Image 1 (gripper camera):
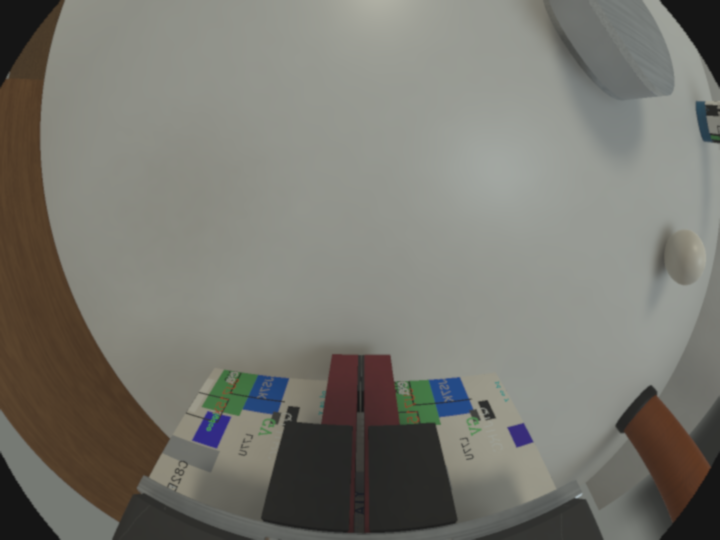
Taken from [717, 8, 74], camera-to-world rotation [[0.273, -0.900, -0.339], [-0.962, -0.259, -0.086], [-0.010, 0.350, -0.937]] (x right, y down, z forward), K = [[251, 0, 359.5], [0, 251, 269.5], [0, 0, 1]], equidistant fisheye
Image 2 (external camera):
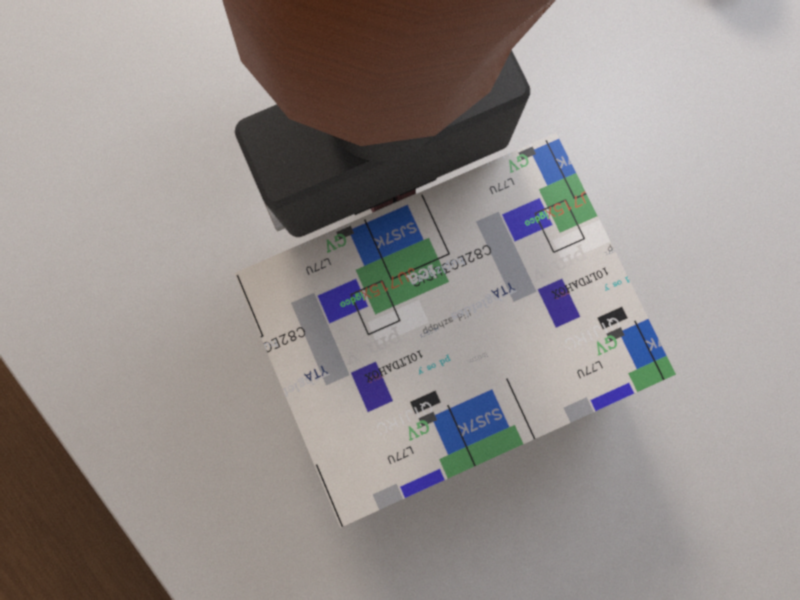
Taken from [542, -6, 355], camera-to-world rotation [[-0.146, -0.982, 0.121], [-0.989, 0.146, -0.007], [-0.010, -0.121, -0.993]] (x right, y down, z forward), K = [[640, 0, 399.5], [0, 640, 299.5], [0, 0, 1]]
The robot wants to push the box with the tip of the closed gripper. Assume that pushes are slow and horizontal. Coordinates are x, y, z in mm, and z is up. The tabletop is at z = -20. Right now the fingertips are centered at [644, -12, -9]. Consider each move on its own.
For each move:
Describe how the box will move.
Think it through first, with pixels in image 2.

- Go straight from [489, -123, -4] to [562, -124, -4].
Center of mass: [446, 330]
Path: [631, 443] to [608, 311]
Looking along the push, its line passes 94 mm right of the center of mass.
Pushing on the right turns it counterclockwise.
Answer: It slides, and turns counterclockwise by about 20° (seen from above).

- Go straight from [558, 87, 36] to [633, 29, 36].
Center of mass: [446, 330]
Path: [216, 372] to [312, 210]
Looking along the push, its line passes 90 mm left of the center of mass.
Pushing on the left turns it clockwise.
Answer: It slides, and turns clockwise by about 30° (seen from above).
